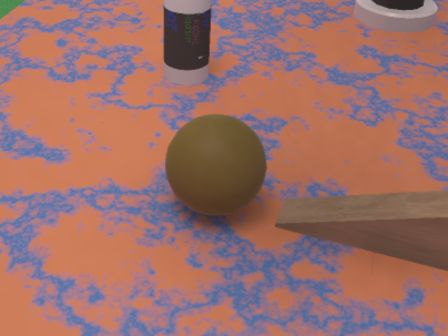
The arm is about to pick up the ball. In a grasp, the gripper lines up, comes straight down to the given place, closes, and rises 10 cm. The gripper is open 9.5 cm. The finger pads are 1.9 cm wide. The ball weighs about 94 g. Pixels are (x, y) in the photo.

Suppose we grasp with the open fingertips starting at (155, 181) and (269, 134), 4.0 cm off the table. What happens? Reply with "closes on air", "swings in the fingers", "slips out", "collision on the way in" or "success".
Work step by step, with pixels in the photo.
Way in: clear.
The fingers overlap it by 2.7 cm from their tips.
Width at the pads: 6.3 cm
Once gripped, the pads press on it about 10° from head-on.
Weight: about 94 g
Center of mass: (215, 164), 0.0 cm horizontally from the middle of where it's gripped
The pads can hold that.
Answer: success
